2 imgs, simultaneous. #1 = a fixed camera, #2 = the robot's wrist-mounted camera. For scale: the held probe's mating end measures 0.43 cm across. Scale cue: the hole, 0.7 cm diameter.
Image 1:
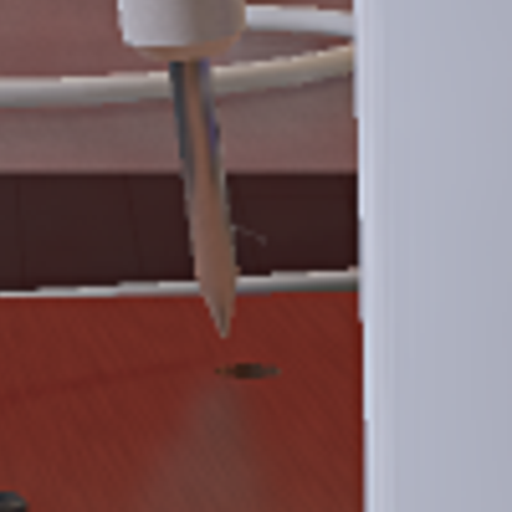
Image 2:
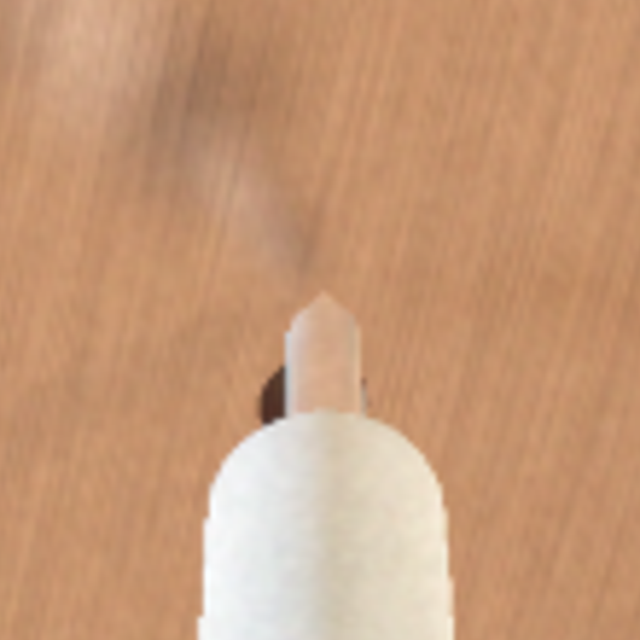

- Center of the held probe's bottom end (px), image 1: (224, 337)
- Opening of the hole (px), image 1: (248, 371)
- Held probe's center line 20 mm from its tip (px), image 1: (200, 150)
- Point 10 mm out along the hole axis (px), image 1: (248, 275)
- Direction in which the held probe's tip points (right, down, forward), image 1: [0.07, 0.94, 0.32]
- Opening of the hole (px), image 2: (313, 405)
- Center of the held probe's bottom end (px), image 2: (324, 298)
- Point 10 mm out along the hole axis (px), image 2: (335, 469)
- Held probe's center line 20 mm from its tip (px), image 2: (325, 427)
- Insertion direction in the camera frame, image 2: [-0.13, -0.49, 0.87]
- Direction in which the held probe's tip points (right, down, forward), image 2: [0.00, -0.50, 0.87]
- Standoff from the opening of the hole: 2.0 mm
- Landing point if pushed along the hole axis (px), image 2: (319, 286)
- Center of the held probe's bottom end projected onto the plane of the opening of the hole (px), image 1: (225, 356)
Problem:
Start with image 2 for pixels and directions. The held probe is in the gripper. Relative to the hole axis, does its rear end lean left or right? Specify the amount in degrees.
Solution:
7 deg left
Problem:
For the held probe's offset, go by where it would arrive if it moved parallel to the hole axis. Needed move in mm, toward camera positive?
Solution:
-7.4 mm
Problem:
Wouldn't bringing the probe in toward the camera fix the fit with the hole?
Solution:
No
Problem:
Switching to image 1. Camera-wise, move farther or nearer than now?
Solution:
Nearer
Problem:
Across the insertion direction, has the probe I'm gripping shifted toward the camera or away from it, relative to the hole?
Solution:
It has shifted away from the camera.
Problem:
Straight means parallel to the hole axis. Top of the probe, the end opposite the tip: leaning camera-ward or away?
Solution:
Camera-ward
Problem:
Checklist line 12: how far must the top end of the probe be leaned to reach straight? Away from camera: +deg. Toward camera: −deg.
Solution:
3°
